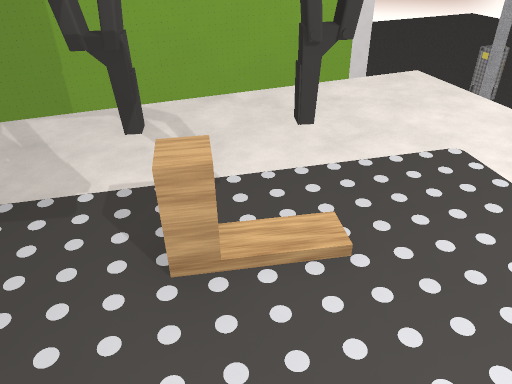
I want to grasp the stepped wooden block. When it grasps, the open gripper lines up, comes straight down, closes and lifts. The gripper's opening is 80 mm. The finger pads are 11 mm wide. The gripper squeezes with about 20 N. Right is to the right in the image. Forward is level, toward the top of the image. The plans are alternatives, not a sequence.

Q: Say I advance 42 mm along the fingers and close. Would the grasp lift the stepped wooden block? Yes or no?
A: Yes

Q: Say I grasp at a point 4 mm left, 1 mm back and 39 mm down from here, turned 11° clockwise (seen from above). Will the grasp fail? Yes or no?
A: No

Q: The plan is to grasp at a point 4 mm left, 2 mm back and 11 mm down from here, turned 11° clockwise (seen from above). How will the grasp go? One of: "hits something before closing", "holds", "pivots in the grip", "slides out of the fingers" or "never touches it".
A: never touches it

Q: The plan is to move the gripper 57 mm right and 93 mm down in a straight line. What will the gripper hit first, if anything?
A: The stepped wooden block

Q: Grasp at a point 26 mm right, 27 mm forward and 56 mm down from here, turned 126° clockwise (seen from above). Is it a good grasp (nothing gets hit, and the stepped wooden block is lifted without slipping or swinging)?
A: No.

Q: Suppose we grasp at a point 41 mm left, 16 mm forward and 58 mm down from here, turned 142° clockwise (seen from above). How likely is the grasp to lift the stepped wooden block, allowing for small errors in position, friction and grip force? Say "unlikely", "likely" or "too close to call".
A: unlikely

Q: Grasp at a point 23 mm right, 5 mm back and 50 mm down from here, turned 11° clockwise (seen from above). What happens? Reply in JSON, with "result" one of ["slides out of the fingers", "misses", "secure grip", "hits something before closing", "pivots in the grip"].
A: {"result": "hits something before closing"}

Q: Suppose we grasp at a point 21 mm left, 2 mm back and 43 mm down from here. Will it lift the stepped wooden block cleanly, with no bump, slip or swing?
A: Yes.

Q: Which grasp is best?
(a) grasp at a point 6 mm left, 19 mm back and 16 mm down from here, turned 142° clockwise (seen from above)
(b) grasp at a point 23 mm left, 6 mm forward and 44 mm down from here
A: (b)

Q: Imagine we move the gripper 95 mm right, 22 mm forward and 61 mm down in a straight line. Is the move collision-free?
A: No.
